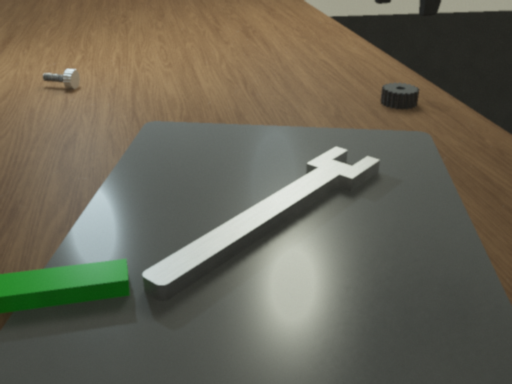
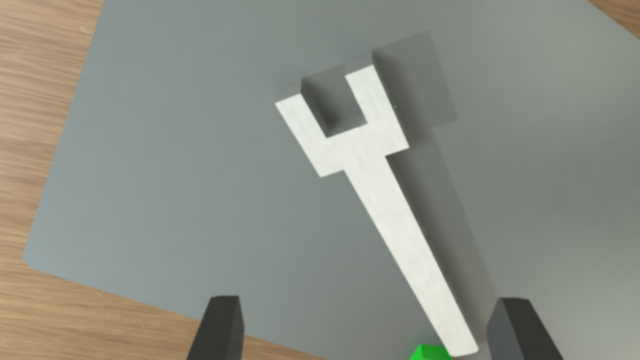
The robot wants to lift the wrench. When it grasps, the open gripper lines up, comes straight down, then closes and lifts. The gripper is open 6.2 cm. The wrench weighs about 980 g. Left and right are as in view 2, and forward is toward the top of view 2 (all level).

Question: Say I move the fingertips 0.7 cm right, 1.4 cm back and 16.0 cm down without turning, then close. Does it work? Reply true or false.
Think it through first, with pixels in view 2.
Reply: Open fingertips: [298, 49] and [422, 49]
Their height above the table: 0.7 cm
Way in: clear.
The fingers overlap it by 0.8 cm from their tips.
They meet a corner or a slope.
That's too steep for friction to hold.
Answer: false

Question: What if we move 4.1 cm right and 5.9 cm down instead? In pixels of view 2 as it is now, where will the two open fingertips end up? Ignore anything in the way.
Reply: [386, 157] and [573, 158]

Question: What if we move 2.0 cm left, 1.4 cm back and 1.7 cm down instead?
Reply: [186, 287] and [399, 288]
